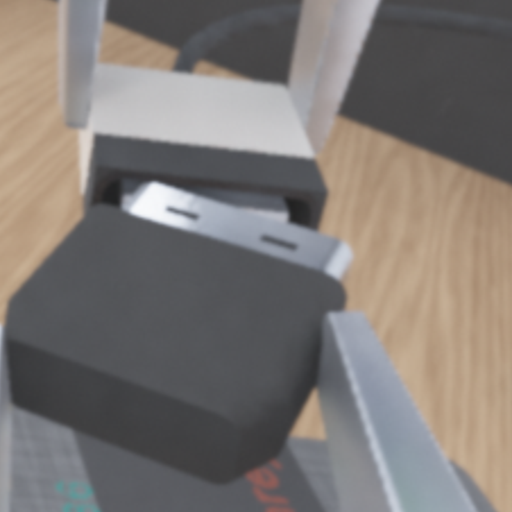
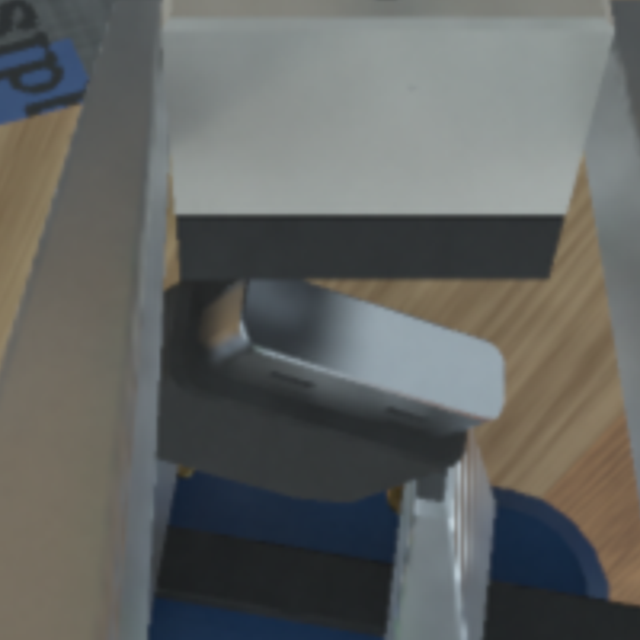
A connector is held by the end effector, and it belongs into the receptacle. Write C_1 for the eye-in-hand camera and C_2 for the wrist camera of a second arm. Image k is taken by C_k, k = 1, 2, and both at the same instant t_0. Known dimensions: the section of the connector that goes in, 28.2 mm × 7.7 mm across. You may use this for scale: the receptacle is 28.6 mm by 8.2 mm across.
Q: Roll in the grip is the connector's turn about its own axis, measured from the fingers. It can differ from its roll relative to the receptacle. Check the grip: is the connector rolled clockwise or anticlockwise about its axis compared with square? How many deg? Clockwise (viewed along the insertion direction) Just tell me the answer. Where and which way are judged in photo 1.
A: clockwise, 3 degrees
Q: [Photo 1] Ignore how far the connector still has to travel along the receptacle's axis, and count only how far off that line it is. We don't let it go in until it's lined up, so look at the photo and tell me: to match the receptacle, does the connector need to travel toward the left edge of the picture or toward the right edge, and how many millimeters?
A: Toward the left edge, 4 mm
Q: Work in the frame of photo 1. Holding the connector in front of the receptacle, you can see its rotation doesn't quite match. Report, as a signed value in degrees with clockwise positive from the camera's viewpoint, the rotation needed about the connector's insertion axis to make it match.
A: +6 degrees
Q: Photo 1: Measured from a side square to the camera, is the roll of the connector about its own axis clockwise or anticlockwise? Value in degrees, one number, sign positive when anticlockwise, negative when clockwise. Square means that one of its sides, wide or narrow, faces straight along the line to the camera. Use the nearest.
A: 23
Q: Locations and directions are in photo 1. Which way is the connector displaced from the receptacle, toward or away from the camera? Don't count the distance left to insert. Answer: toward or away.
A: toward
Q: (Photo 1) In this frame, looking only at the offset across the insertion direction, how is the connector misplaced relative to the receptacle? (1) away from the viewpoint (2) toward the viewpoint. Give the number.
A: 2
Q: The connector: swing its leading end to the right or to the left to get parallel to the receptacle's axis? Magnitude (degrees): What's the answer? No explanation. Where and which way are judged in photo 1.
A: left, 29 degrees
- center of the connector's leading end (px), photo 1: (240, 234)
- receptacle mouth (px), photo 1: (205, 215)
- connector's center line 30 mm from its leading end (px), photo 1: (134, 382)
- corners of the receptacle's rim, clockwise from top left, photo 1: (105, 176), (316, 200), (302, 252), (96, 229)
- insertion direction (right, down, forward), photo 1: [-0.02, -0.51, 0.86]
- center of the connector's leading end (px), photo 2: (378, 345)
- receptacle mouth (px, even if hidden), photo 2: (362, 222)
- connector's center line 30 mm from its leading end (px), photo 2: (230, 415)
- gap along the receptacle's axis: 0.013 m
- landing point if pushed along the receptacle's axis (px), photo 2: (386, 274)
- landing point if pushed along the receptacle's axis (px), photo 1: (226, 184)
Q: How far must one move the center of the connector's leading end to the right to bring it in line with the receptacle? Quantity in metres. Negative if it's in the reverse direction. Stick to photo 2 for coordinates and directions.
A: -0.003
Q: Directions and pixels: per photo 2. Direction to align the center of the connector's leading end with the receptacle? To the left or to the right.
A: left
